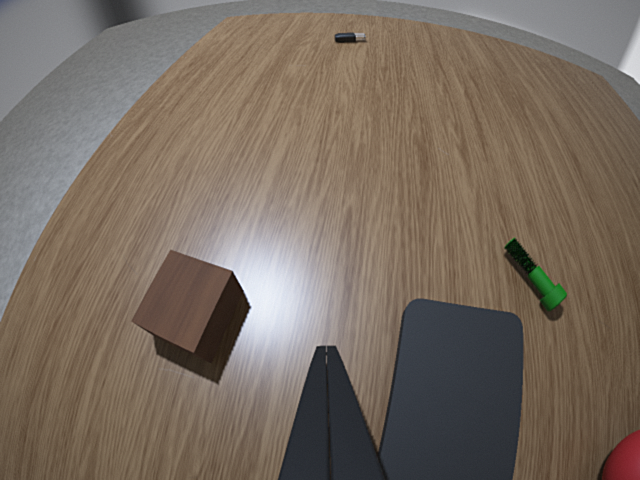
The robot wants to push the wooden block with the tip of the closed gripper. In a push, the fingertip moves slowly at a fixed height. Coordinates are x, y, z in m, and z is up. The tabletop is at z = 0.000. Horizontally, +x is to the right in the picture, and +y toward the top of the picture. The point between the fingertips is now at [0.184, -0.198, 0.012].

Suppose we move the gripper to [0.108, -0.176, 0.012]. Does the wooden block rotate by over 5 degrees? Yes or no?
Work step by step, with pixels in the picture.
The push goes from [326, 350] to [196, 310].
In the picture, it goes mostly left.
The center of mass is at [188, 305].
The push's line passes through the center of mass.
Pushing left, through the center of mass, slides it with almost no turn.
Answer: No

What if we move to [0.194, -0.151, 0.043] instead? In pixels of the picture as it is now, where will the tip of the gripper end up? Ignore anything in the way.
[345, 244]
